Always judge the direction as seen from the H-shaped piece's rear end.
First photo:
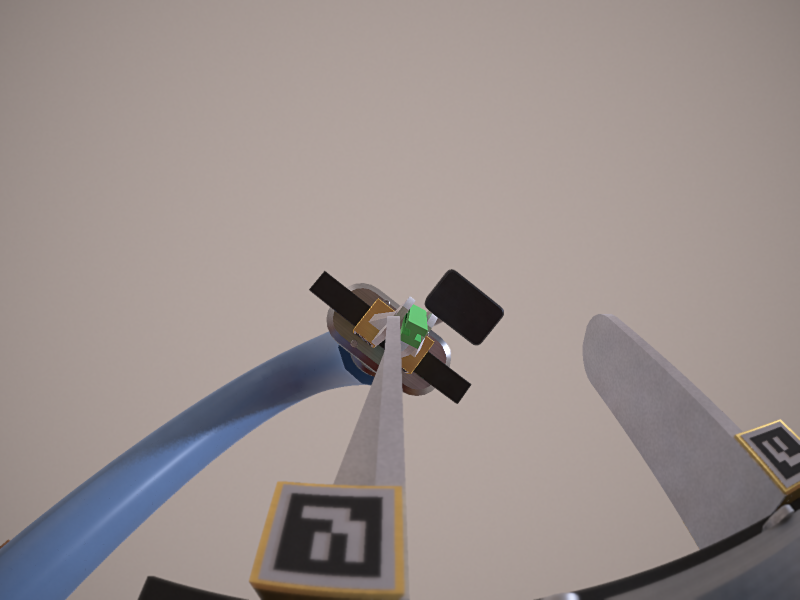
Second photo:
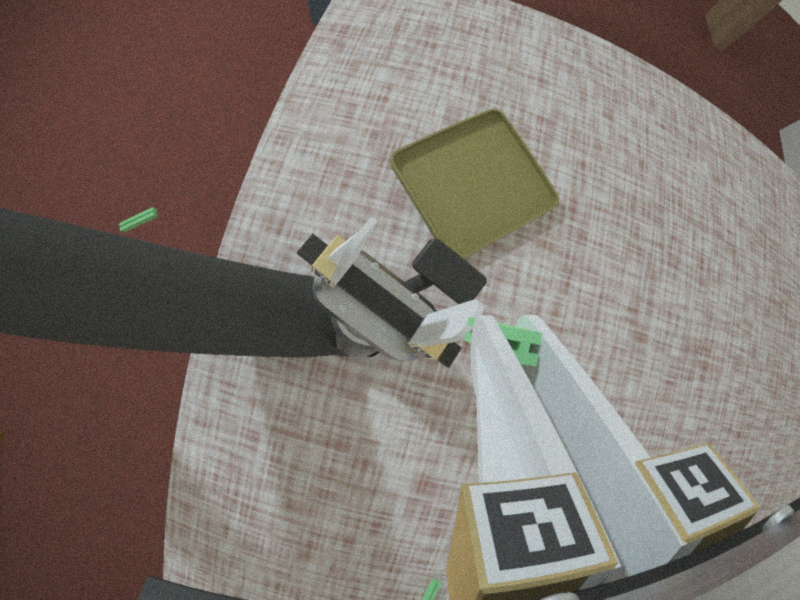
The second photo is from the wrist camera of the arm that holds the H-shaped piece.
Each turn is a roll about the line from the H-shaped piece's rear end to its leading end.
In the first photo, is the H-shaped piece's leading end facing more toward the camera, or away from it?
Toward
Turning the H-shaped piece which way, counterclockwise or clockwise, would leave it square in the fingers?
Counterclockwise
